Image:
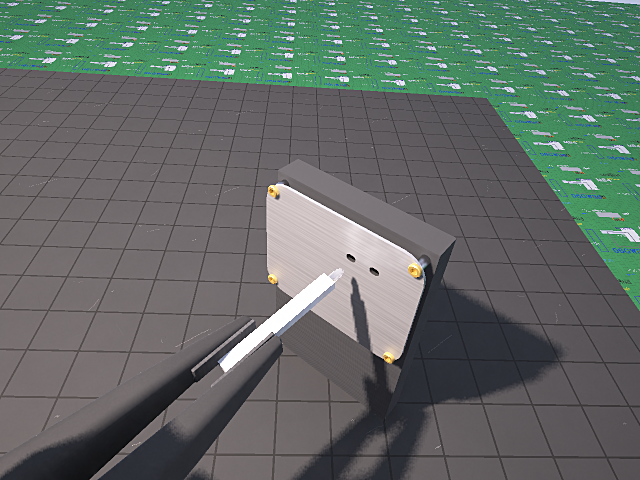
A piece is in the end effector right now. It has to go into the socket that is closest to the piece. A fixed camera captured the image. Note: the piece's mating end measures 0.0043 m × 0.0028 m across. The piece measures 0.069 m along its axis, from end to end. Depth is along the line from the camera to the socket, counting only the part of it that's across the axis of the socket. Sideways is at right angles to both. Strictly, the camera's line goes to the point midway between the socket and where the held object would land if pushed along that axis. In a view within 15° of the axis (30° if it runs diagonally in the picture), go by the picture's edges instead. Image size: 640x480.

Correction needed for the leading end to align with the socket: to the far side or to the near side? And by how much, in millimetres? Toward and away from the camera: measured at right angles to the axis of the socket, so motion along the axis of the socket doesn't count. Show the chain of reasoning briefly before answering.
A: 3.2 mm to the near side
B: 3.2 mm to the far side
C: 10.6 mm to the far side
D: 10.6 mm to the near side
Leading end at (342, 270), socket at (350, 258)
Gap along the axis ≈ 6.3 mm
Pushed straight in, it lands at (349, 263)
Its miss has a component of 4.2 px to the far side
Scale that way ≈ 1.32 px/mm
Offset = 4.2 / 1.32 = 3.2 mm
Final answer: A
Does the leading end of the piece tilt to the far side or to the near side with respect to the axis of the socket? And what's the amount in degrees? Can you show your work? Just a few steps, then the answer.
If it were straight, the piece would be seen about 52° from end-on
It's seen about 66° from end-on
Its rear end leans 66 - 52 = 14° to the far side, so its leading end points to the near side
Final answer: near side, 14°
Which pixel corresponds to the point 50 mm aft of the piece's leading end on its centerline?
(260, 339)
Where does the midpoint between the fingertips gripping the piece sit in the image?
(264, 331)
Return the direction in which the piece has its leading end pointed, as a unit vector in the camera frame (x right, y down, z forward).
[0.72, -0.56, 0.42]
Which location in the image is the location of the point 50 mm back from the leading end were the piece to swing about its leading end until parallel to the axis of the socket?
(268, 334)
